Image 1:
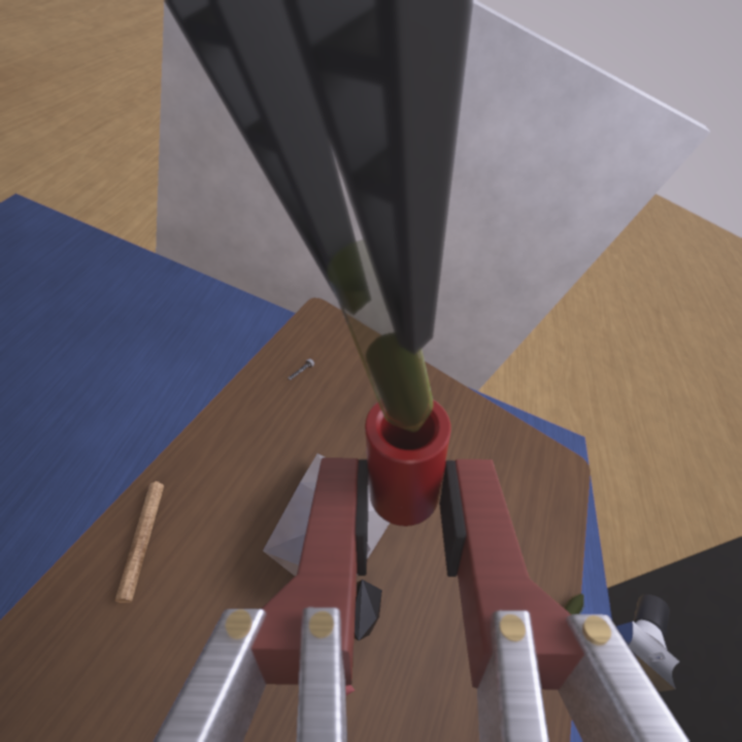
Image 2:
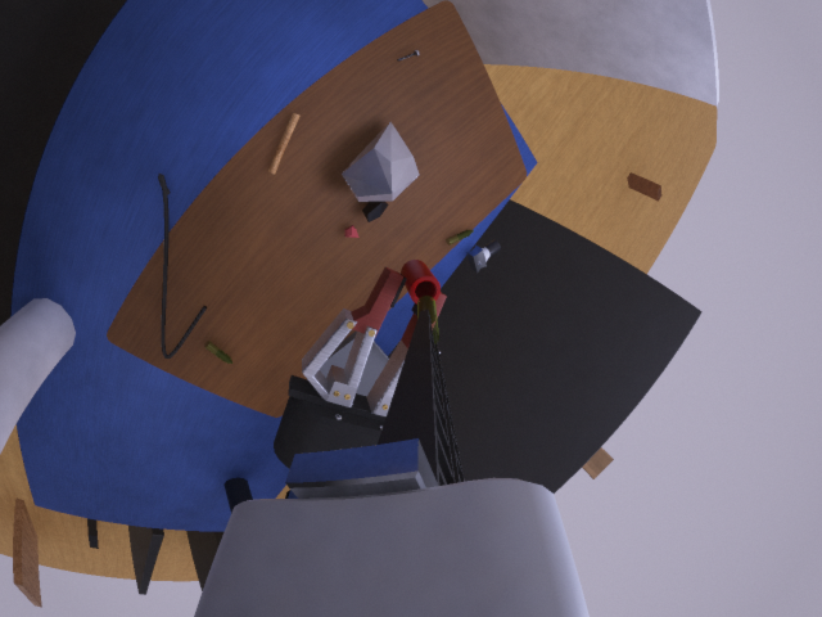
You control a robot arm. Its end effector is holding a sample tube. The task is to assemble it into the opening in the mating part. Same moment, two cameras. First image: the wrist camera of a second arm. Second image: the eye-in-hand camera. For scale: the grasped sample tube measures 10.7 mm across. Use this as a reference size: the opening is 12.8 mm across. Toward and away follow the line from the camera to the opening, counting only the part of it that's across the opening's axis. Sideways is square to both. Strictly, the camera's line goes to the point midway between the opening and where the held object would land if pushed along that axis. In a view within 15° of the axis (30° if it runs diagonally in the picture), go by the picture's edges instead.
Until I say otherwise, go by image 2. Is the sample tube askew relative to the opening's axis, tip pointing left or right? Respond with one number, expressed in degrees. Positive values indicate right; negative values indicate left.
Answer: 11
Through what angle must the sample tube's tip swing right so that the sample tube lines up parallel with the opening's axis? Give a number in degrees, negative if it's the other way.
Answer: -11
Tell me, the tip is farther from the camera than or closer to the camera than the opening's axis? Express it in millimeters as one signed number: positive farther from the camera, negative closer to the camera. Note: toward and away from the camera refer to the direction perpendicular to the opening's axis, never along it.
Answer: 2.4
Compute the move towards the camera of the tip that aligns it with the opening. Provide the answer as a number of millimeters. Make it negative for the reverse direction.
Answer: 2.4
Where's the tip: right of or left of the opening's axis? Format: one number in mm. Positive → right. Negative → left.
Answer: -1.6
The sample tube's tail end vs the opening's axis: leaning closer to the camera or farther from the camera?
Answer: Closer
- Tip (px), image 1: (413, 426)
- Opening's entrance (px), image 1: (407, 424)
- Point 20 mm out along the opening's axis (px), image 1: (410, 366)
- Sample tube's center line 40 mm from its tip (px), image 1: (375, 302)
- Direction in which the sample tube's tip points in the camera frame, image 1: [0.22, 0.57, 0.79]
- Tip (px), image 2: (426, 297)
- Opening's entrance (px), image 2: (425, 291)
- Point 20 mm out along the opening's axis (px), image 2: (433, 304)
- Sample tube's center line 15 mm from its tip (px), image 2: (426, 308)
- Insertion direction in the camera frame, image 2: [-0.21, -0.42, 0.88]
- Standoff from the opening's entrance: 3.1 mm
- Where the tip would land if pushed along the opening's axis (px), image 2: (425, 295)
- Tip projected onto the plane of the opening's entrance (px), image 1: (413, 433)
